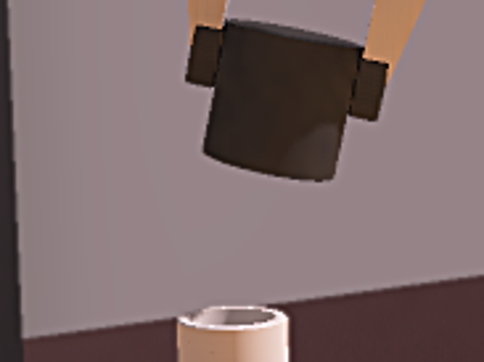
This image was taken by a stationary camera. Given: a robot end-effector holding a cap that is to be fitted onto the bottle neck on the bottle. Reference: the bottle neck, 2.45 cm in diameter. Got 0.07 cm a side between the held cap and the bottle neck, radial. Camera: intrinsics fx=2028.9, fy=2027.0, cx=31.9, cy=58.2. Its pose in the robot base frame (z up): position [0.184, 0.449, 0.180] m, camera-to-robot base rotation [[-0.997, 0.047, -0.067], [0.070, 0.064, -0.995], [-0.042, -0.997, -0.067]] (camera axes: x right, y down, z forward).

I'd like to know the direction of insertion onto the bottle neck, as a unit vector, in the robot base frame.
[0.00, 0.00, -1.00]
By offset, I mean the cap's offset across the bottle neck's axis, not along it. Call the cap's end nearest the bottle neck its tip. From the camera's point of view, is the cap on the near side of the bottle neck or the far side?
The far side.
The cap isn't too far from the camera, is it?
Yes, it is.
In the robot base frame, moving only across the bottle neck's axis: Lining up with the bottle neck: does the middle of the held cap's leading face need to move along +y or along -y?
+y
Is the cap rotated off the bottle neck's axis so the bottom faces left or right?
left
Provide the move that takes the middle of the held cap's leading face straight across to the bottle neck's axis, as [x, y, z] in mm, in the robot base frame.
[11.2, 10.1, 0.0]
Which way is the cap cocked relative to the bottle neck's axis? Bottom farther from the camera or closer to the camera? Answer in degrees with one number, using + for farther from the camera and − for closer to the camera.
2
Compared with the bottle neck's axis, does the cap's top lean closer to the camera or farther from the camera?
closer
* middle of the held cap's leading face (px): [267, 164]
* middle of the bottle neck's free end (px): [231, 316]
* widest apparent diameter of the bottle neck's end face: 105 px
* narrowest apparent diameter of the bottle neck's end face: 21 px
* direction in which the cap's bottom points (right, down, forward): [-0.18, 0.98, 0.12]
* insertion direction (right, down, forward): [0.04, 1.00, 0.07]
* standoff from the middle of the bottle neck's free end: 32.6 mm
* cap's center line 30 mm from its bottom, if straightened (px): [263, 33]
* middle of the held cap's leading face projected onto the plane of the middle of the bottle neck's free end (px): [272, 305]
